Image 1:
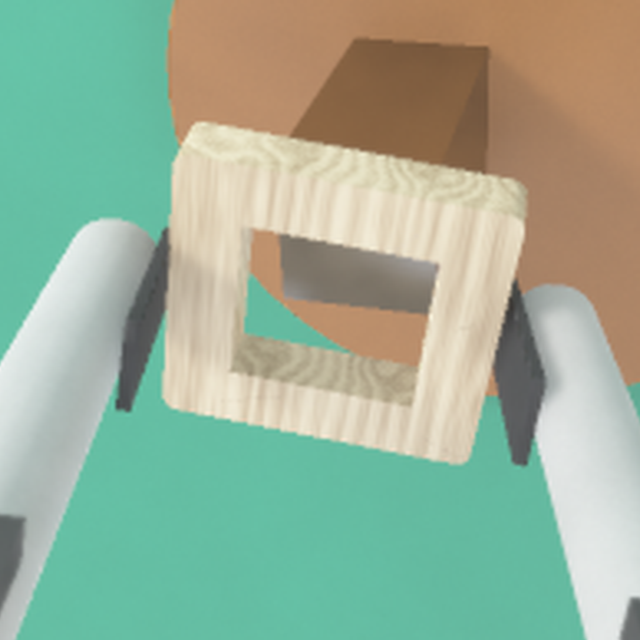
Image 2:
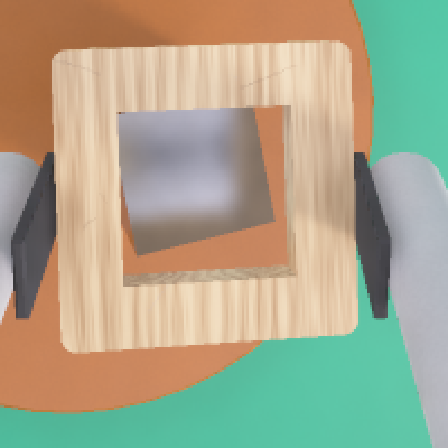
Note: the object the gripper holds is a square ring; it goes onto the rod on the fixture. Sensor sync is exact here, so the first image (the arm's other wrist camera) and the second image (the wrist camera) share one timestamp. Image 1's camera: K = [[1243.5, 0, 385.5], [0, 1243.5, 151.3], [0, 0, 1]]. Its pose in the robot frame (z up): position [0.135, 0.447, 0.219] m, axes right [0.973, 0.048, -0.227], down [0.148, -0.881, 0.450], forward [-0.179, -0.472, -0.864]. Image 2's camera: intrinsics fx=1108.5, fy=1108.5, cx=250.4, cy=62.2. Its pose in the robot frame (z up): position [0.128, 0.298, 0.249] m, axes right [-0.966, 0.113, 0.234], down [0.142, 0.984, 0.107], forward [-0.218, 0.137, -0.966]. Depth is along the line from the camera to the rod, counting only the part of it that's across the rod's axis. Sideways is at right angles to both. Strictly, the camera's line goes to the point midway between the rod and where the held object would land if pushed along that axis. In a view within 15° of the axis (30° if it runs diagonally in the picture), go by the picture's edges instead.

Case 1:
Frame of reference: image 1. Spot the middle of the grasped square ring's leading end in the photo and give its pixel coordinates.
[340, 281]

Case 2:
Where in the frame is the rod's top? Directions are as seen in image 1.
[356, 238]

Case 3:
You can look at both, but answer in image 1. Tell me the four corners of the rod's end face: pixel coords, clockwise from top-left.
[273, 159], [436, 174], [437, 316], [283, 298]

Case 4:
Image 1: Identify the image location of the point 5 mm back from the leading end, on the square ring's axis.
[334, 303]

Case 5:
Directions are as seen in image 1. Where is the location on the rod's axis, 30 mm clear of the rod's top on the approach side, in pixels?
[302, 351]

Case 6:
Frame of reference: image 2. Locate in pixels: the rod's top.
[193, 170]

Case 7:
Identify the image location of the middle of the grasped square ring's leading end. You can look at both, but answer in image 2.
[203, 187]

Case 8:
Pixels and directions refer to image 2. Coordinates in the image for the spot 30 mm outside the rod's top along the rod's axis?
[230, 210]

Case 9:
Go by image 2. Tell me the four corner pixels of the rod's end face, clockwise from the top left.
[108, 116], [249, 84], [275, 221], [137, 256]

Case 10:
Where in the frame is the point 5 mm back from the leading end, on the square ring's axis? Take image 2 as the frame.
[205, 192]

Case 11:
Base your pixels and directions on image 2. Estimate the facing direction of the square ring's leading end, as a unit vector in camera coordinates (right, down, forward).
[-0.13, -0.03, 0.99]

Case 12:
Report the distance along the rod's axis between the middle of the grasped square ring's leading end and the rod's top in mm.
12.6 mm

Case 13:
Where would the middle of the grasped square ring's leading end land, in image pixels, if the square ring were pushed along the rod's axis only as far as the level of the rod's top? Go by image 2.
[189, 172]

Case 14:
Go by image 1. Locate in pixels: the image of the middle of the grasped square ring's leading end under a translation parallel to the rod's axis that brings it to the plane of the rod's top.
[361, 238]

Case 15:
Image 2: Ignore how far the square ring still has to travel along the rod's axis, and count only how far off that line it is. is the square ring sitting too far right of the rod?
no

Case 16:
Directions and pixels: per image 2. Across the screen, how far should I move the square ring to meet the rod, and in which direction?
0.7 mm to the right

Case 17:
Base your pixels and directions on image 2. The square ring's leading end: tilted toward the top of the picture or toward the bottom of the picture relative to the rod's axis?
Down

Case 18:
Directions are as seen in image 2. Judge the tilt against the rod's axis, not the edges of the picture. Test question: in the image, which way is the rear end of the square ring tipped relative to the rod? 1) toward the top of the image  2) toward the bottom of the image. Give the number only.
1

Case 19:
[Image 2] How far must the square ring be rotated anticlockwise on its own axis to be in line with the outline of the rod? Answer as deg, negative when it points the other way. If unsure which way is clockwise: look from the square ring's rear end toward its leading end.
10

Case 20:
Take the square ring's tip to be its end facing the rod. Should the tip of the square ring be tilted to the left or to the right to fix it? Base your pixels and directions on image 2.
The tip should be tilted to the left.
